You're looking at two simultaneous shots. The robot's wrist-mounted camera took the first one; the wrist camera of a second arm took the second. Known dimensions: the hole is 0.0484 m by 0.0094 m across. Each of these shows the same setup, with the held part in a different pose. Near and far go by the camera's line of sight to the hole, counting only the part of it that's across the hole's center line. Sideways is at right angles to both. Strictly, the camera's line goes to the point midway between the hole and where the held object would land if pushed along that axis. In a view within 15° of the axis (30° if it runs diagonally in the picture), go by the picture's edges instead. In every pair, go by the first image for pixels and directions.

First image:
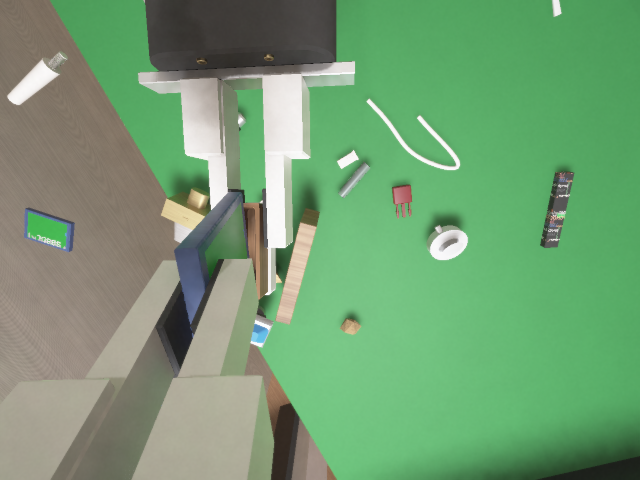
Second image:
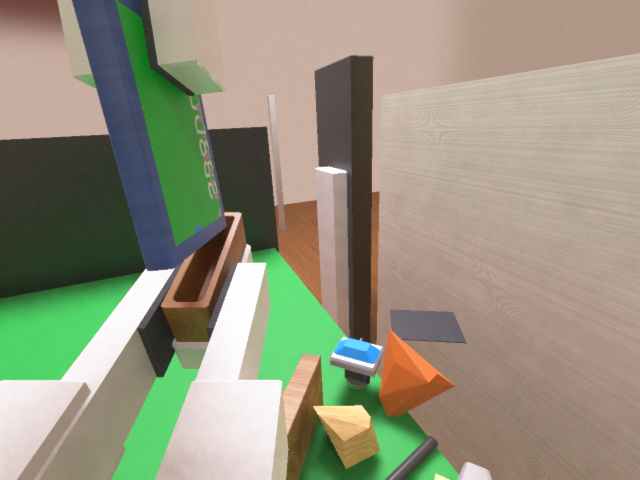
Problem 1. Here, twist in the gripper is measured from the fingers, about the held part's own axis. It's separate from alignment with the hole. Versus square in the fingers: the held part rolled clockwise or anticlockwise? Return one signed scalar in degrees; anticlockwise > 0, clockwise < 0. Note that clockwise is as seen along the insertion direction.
0

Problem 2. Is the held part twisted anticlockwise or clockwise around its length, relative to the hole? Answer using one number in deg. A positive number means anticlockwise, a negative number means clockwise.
0

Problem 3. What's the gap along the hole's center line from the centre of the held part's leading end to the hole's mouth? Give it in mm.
10.1 mm

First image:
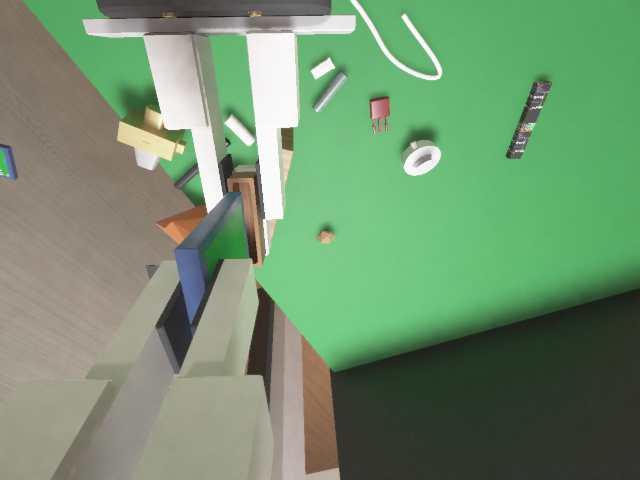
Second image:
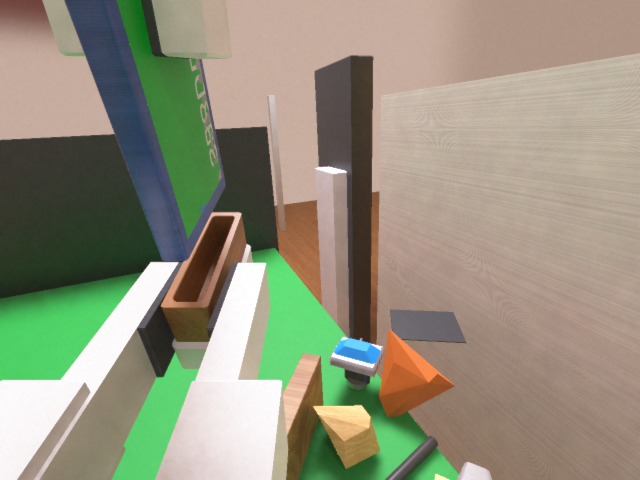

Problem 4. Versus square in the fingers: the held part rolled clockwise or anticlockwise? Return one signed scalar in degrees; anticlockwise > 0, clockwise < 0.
0

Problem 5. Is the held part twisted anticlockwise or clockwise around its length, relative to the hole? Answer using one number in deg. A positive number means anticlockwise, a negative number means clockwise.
0

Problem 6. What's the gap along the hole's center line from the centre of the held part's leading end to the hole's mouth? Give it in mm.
15.0 mm

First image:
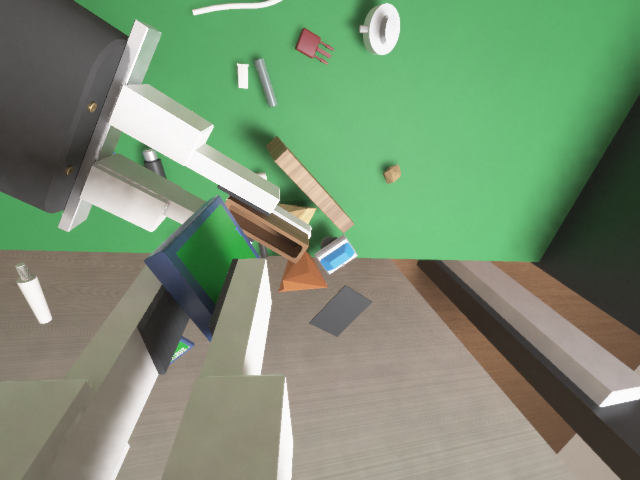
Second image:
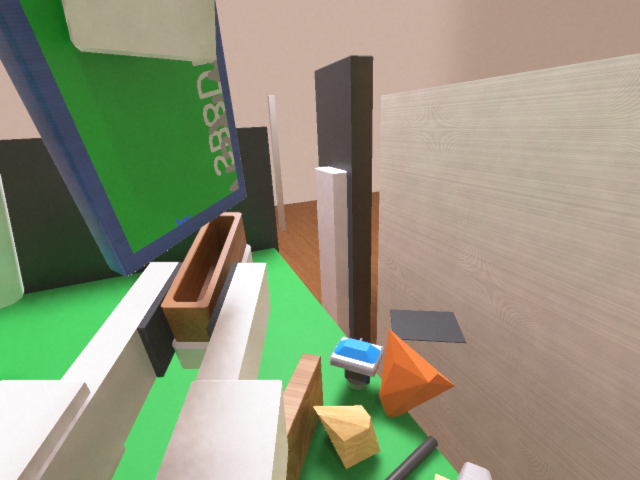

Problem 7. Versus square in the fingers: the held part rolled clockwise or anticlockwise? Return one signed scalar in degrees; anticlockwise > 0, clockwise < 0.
26

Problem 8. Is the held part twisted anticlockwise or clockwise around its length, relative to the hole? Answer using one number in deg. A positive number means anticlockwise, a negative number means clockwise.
-29

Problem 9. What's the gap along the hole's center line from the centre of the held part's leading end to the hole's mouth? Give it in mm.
18.4 mm

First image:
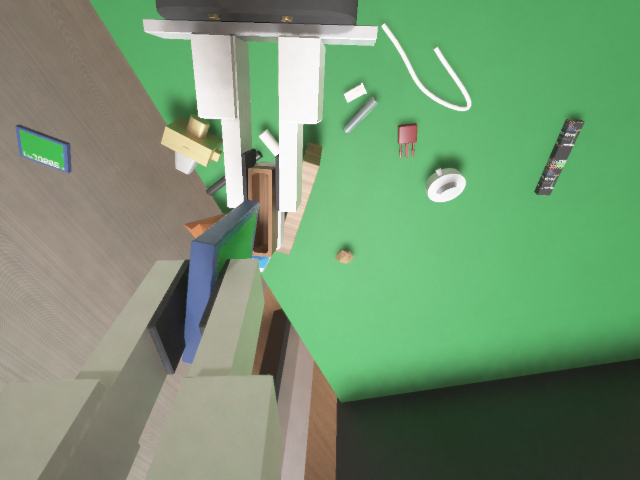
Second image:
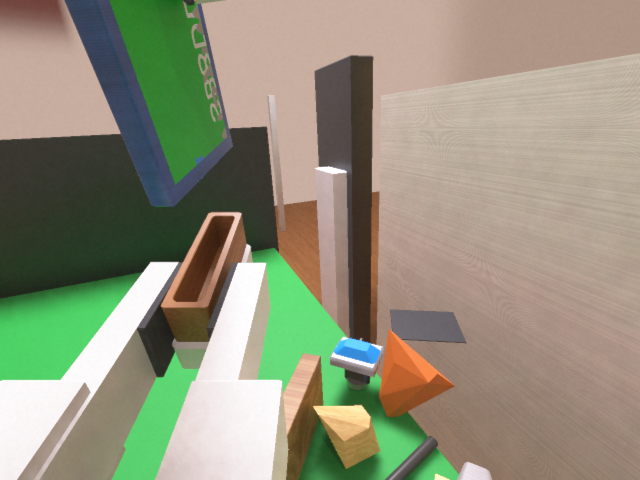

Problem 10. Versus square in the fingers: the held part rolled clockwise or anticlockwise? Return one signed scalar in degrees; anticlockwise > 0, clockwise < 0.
-12

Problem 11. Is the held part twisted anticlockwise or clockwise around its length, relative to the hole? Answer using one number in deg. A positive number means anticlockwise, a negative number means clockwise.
-8

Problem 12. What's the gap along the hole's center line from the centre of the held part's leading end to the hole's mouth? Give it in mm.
27.1 mm
